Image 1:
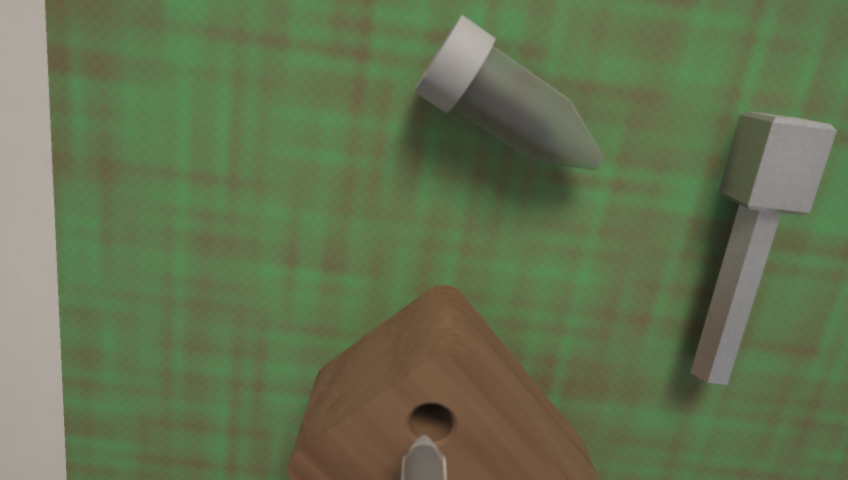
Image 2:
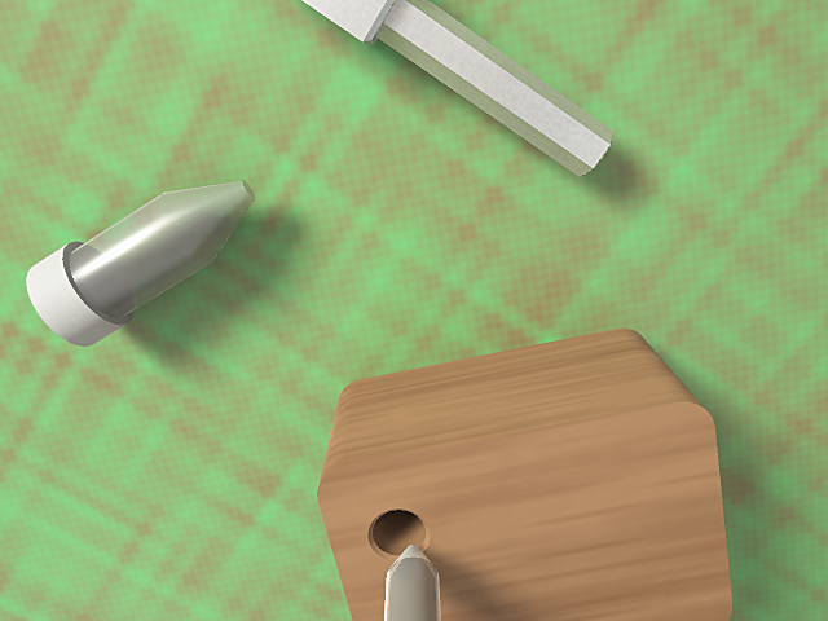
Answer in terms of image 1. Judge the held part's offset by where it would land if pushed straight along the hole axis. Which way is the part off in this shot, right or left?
It's off to the left.
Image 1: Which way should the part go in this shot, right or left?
It should go right.
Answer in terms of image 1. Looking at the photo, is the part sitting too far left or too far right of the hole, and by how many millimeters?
Too far left, 1.4 mm
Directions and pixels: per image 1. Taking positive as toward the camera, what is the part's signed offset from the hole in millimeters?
-3.2 mm
